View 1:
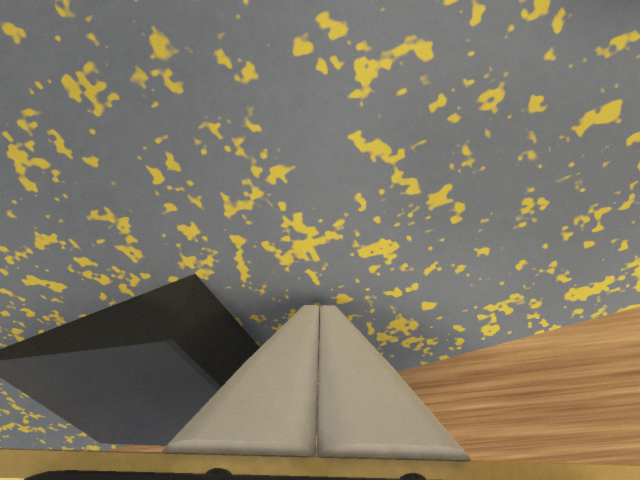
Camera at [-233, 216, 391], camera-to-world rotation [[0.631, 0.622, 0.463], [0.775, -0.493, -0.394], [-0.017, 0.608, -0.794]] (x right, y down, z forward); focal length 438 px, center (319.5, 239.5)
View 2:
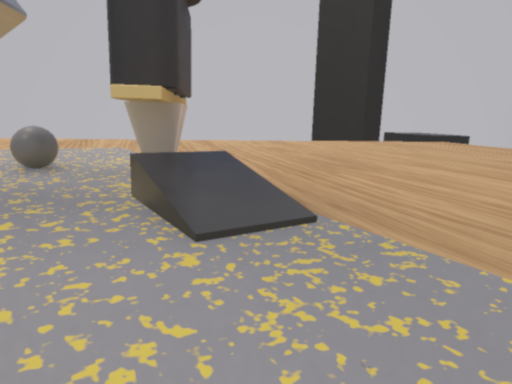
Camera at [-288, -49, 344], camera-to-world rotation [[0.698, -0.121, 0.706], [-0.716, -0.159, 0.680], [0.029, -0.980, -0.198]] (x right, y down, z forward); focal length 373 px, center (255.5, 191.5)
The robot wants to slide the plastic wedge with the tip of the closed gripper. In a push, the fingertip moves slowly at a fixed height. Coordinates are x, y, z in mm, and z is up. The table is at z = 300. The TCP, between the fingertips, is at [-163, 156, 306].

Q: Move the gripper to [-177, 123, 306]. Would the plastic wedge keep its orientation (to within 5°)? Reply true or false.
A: false

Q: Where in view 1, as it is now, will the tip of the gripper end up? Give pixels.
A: [200, 340]

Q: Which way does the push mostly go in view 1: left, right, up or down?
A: left

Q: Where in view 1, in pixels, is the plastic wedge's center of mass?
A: [159, 381]
